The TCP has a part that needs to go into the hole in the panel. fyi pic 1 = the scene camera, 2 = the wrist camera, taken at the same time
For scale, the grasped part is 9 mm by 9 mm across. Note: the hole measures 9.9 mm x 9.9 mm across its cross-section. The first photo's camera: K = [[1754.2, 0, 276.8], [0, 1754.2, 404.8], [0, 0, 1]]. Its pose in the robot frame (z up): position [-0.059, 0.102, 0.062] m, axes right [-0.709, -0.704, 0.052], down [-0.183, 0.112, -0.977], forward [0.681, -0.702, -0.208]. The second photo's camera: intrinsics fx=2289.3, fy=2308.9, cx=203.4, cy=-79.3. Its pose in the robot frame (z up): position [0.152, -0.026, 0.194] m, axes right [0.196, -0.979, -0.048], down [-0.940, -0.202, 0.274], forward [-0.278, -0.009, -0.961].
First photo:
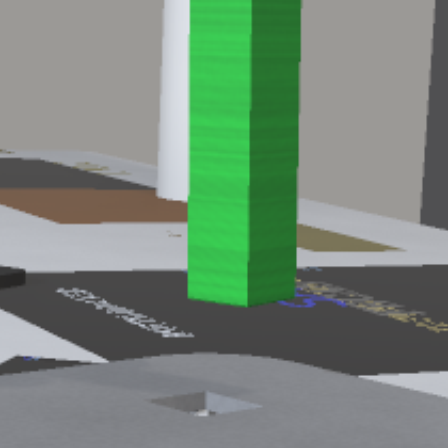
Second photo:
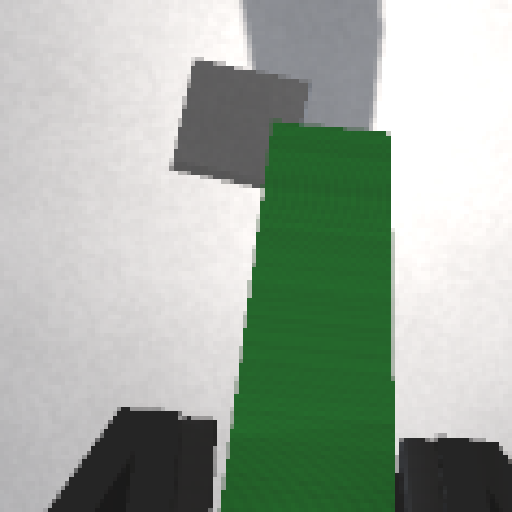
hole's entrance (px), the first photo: (204, 403)
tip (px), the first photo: (241, 299)
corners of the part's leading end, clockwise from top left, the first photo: (187, 299), (236, 290), (295, 299), (247, 308)
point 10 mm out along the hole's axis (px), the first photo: (208, 318)
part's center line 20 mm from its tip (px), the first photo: (244, 126)
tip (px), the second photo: (325, 181)
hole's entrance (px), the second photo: (240, 126)
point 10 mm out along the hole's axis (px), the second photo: (236, 173)
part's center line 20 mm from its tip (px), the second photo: (318, 287)
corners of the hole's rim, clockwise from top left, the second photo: (193, 58), (312, 82), (287, 194), (170, 170)
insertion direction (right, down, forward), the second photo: [0.05, -0.27, 0.96]
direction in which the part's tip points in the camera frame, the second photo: [0.07, -0.25, 0.97]
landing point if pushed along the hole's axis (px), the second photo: (324, 126)
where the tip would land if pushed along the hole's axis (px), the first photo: (237, 395)
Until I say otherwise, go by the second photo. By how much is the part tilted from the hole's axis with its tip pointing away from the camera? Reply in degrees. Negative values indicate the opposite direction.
1
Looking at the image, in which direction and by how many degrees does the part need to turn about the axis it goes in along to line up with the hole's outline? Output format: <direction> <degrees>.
clockwise 7
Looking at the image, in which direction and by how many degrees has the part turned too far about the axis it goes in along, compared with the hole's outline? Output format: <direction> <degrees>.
counterclockwise 7
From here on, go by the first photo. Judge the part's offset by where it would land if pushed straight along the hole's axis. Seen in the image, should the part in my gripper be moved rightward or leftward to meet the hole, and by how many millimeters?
Leftward, 3.8 mm
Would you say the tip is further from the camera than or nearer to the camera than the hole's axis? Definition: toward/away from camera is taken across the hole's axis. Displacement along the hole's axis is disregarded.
further
